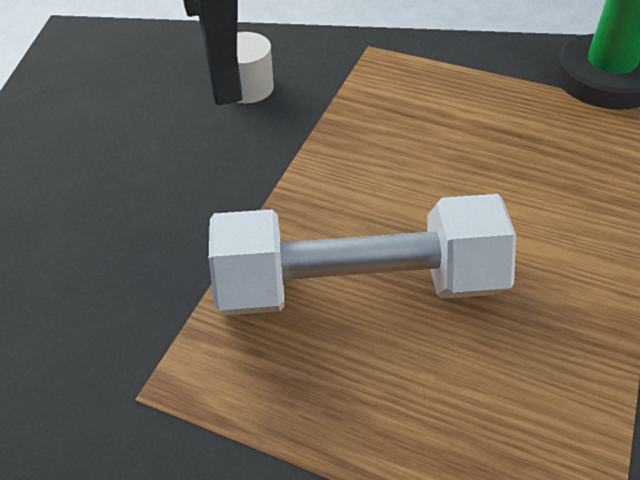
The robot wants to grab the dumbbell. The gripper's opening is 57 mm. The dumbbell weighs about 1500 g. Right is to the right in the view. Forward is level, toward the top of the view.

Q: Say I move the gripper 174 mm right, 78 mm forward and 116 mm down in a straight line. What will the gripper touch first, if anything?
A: Nothing
